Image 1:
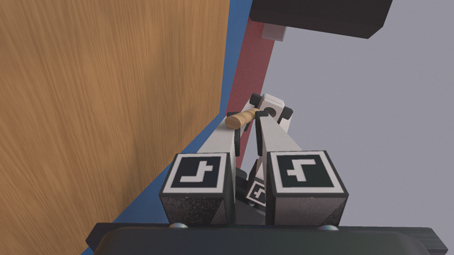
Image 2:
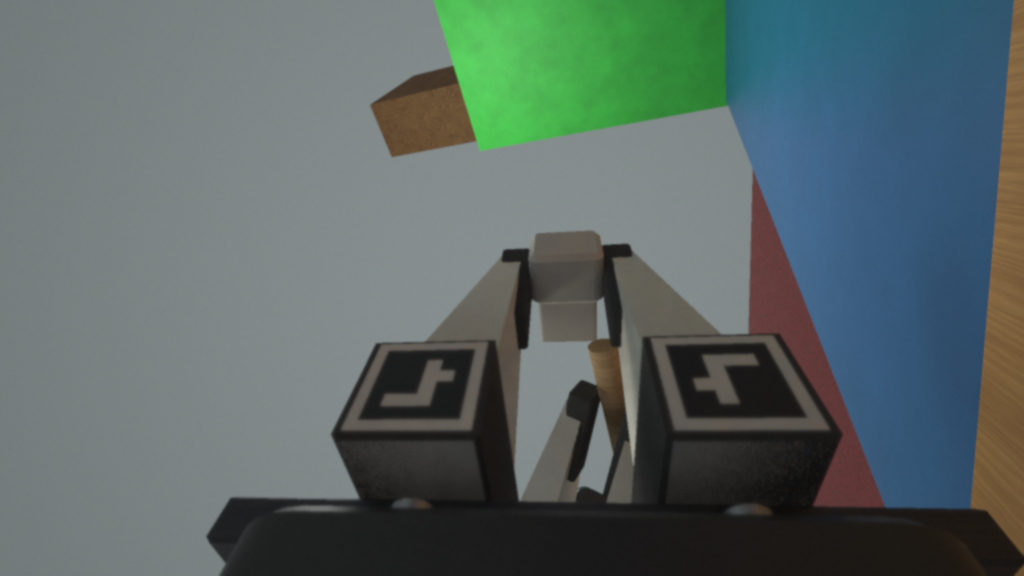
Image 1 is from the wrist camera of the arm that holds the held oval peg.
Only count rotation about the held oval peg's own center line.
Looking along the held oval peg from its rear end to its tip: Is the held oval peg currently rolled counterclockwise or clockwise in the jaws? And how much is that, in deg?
Clockwise, 20 deg
